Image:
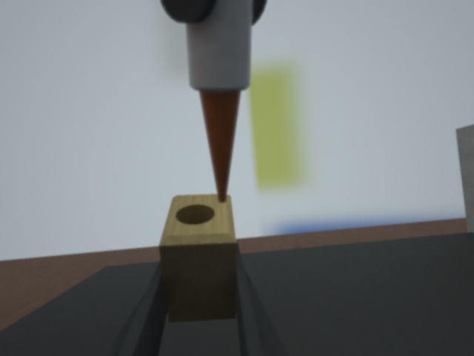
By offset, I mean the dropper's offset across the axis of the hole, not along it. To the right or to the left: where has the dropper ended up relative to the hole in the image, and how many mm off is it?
To the right, 10 mm
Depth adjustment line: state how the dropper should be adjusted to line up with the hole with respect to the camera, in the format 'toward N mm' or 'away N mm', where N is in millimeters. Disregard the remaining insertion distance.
away 21 mm
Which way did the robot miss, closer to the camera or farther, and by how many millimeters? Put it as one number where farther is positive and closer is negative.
-21 mm
